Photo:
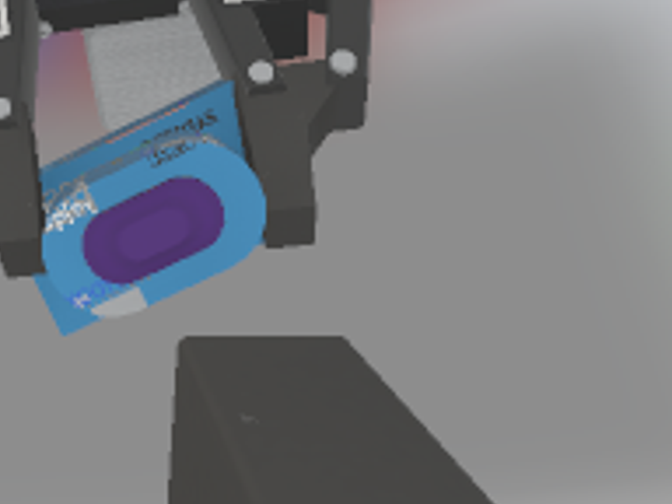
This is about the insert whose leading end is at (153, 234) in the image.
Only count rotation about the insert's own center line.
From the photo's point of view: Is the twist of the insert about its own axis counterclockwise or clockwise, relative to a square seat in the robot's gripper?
Counterclockwise
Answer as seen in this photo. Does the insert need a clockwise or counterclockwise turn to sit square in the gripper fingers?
Clockwise
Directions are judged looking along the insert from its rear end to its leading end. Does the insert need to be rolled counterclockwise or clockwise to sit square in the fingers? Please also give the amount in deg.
Counterclockwise, 19 deg
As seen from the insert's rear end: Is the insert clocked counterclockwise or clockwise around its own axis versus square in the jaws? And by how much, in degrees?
Clockwise, 19 deg
